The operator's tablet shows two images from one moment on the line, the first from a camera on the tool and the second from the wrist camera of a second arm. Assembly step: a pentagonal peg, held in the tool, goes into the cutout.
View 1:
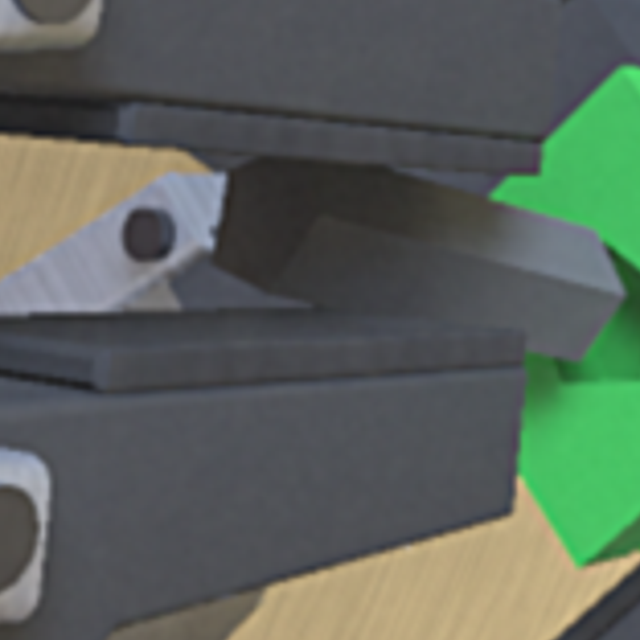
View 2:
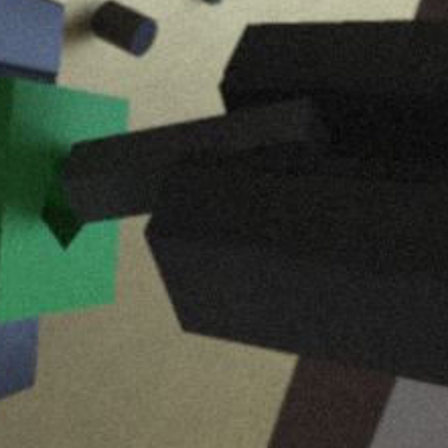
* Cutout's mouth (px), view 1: (599,316)
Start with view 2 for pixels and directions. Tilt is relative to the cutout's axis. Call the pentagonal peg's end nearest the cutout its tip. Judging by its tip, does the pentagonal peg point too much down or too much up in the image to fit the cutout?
down
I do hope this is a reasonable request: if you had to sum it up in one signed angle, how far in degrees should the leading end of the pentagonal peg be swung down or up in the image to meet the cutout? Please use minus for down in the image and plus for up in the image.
+13°
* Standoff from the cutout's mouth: 1.6 mm
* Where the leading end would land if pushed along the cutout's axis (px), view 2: (70,183)
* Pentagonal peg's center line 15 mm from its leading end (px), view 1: (413,254)
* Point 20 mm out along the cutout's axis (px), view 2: (237,217)
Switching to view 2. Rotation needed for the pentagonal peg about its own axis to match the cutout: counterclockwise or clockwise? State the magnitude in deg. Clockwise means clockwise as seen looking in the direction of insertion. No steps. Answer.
Counterclockwise, 21 degrees
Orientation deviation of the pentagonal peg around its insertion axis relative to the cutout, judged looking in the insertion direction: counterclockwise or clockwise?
clockwise
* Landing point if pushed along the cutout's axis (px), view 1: (585,294)
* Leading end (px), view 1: (571,295)
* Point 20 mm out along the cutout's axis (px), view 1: (414,327)
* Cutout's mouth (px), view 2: (68,200)
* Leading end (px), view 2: (82,184)
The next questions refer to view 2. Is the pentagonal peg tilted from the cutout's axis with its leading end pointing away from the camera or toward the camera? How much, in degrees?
Toward, 1 degree
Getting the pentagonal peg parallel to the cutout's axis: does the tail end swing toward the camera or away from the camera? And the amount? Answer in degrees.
Toward, 1 degree
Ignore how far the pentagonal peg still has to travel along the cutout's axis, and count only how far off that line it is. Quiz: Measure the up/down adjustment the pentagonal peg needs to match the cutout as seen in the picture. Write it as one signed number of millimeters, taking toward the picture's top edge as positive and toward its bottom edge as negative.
-1.9 mm
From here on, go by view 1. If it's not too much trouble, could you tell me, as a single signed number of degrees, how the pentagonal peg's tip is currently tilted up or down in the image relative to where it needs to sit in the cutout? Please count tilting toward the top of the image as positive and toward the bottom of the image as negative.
-11°
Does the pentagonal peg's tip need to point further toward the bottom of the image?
No
